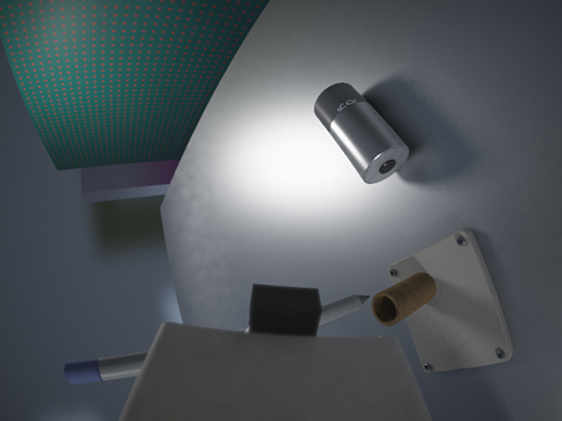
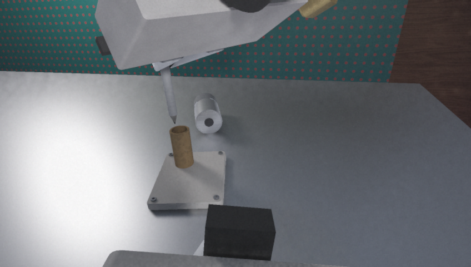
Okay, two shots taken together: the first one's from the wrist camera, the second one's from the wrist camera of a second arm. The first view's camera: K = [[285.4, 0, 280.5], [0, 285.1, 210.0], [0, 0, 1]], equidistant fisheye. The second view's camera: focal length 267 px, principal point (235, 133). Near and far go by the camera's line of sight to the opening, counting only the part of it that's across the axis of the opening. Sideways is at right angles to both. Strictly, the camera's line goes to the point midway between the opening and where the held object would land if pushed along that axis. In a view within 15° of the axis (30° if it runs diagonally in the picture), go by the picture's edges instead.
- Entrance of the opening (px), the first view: (384, 309)
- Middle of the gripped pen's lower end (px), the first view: (369, 296)
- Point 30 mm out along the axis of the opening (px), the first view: (342, 331)
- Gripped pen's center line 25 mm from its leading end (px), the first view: (332, 310)
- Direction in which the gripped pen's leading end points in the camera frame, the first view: [0.86, -0.09, 0.49]
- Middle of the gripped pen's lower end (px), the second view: (174, 123)
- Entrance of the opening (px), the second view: (179, 129)
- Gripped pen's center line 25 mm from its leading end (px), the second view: (170, 99)
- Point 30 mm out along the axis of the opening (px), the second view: (174, 99)
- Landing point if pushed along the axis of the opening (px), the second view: (175, 125)
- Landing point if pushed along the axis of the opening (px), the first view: (370, 295)

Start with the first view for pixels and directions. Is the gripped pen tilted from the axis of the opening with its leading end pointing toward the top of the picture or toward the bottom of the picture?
Down

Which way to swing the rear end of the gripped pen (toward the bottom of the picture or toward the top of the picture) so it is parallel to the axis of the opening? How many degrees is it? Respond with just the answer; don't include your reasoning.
2° down

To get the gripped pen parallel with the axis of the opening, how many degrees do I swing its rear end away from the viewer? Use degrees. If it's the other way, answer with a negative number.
-1

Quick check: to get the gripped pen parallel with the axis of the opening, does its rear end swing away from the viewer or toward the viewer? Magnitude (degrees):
1° toward

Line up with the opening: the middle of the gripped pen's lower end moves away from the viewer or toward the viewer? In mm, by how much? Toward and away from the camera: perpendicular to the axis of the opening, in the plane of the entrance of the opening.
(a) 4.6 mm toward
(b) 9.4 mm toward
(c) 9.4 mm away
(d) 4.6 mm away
a

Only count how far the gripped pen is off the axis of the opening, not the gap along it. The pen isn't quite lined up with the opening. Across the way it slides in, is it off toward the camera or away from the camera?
away

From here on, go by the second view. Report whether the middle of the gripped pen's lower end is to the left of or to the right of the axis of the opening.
Left

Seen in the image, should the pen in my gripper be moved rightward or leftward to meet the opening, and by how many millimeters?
Rightward, 3.1 mm
